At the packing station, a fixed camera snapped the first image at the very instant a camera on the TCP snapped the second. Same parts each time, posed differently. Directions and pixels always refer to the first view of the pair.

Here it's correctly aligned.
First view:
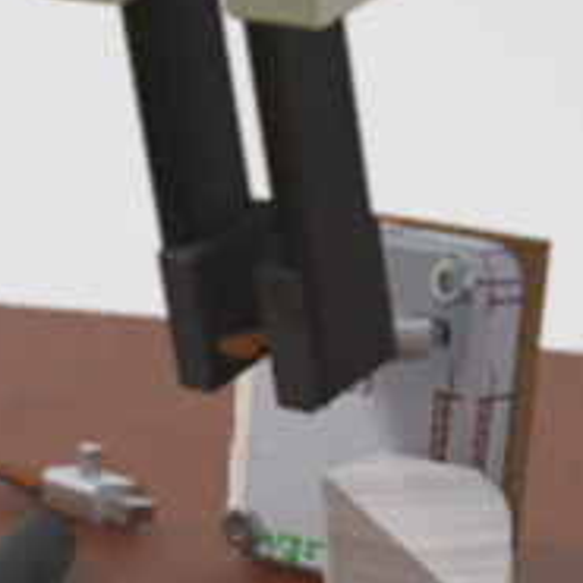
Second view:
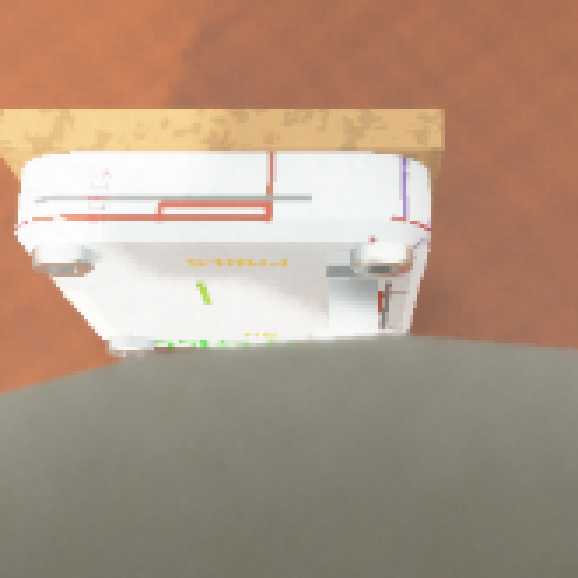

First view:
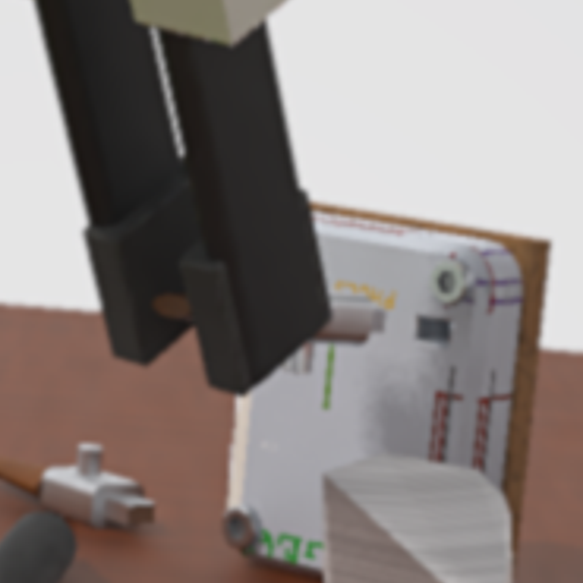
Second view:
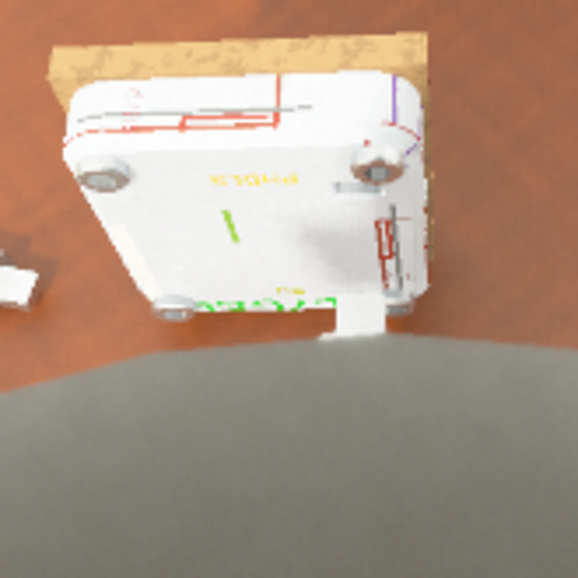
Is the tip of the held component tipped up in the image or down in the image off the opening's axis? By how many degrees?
5 deg down

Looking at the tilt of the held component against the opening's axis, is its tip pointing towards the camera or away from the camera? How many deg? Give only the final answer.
0 deg

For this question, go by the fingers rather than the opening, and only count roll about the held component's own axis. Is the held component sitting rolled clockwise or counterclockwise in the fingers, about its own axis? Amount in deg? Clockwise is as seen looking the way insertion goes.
6 deg counterclockwise

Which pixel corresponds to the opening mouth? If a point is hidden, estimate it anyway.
(432, 331)

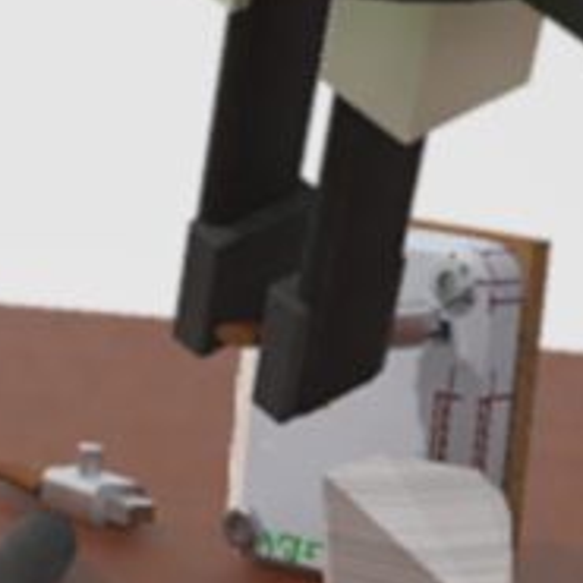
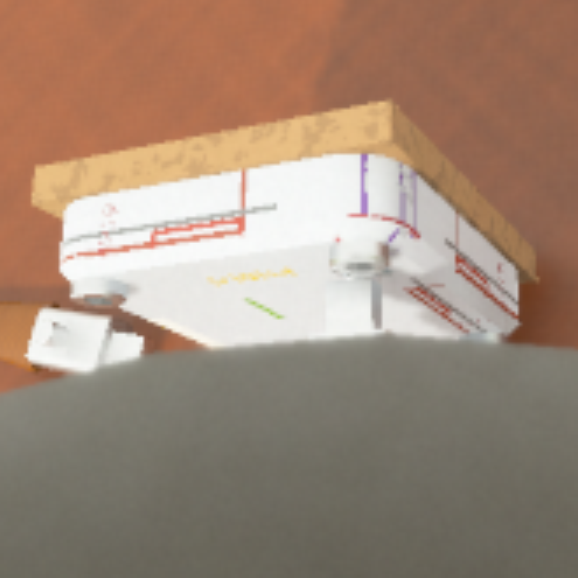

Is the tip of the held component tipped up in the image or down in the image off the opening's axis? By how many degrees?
1 deg up

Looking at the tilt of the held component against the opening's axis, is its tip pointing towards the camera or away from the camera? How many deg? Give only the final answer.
0 deg

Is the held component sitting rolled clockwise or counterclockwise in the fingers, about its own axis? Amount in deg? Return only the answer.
21 deg counterclockwise

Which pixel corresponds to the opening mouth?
(432, 331)

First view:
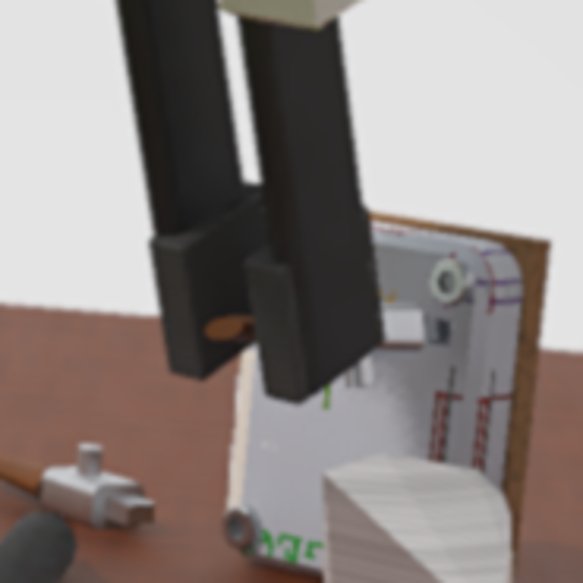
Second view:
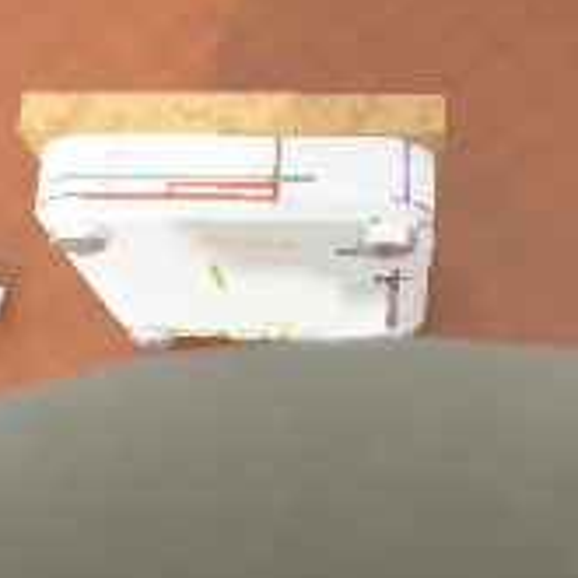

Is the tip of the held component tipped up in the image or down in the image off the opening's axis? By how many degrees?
3 deg down

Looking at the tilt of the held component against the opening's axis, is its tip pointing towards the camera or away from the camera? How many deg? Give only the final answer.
2 deg towards

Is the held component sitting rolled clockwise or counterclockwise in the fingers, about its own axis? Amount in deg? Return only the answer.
18 deg counterclockwise

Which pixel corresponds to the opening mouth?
(432, 331)
